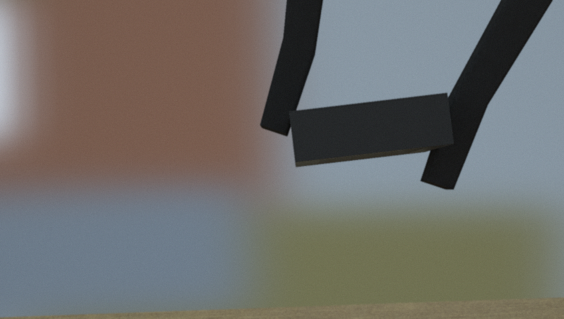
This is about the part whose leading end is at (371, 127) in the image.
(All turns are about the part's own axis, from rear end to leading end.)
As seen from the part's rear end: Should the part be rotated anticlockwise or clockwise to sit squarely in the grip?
Anticlockwise

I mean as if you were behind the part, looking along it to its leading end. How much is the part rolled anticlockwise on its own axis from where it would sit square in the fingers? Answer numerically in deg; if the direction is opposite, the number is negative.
-25

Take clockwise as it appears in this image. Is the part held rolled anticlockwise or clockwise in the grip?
Anticlockwise

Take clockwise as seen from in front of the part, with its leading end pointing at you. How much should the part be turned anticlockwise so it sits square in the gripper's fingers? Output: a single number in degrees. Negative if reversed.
-25
